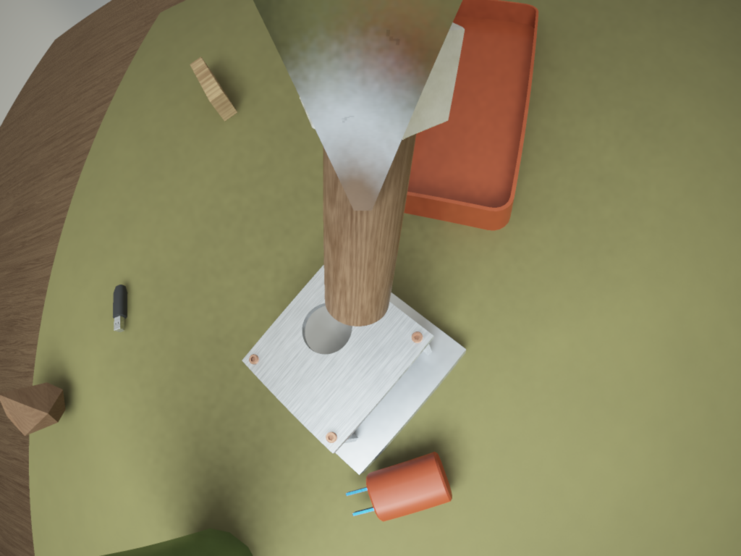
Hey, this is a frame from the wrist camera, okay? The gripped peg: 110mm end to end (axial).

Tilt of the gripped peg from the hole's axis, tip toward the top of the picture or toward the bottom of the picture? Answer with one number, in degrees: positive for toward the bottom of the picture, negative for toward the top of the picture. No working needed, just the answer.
22
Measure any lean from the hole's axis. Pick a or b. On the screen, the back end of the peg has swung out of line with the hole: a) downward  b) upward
b
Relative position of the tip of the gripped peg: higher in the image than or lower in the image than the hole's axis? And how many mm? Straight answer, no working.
1.5 mm higher
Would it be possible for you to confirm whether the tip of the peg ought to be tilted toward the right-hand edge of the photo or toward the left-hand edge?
It ought to be tilted toward the right-hand edge.
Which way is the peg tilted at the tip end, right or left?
Left
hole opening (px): [326, 328]
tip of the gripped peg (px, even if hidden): [356, 303]
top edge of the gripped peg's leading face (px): [356, 283]
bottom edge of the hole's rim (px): [325, 354]
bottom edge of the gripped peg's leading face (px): [357, 325]
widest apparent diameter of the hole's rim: 53 px
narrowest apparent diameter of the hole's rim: 48 px
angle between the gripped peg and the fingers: 22 degrees
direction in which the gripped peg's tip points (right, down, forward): [-0.07, 0.67, 0.74]
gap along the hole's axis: 32.6 mm
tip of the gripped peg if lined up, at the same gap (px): [302, 310]
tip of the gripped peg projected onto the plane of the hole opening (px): [373, 322]
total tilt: 27 degrees
